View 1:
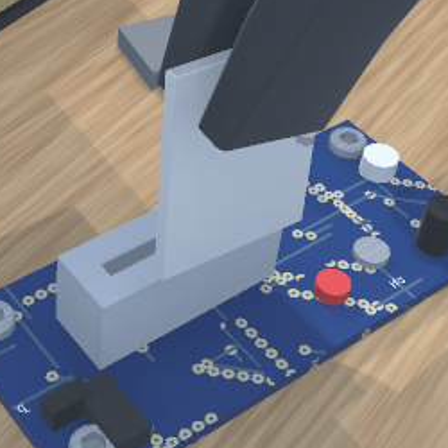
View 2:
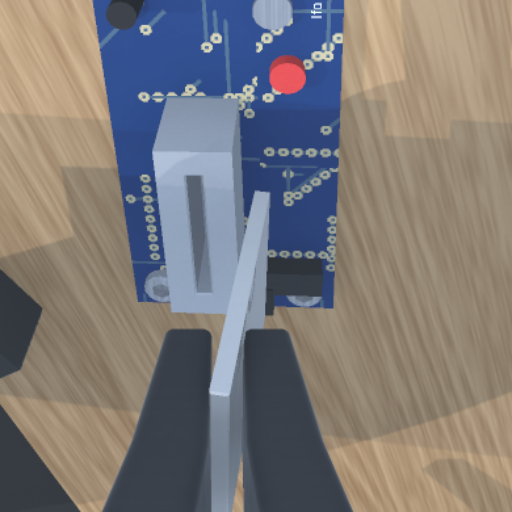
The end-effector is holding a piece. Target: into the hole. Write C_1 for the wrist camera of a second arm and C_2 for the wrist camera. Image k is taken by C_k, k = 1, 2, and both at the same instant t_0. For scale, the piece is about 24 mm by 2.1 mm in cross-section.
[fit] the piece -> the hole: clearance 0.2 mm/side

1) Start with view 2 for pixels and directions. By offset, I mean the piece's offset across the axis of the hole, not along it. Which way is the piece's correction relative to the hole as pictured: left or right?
Left

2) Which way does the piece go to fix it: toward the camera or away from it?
Away from the camera, 3.0 mm.

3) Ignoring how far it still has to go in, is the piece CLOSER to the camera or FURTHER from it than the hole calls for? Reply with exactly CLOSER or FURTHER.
CLOSER

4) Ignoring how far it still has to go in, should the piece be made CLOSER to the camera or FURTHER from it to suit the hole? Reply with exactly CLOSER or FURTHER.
FURTHER

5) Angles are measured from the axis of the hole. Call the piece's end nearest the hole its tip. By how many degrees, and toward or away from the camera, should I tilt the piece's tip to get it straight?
2 degrees, toward the camera.

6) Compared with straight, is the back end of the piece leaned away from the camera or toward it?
Toward the camera

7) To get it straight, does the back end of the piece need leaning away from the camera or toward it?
Away from the camera

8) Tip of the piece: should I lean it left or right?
Left.

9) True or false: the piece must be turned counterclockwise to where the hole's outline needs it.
True

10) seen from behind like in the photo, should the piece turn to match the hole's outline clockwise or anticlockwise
anticlockwise

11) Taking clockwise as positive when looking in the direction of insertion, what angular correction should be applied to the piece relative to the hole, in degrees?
-3°
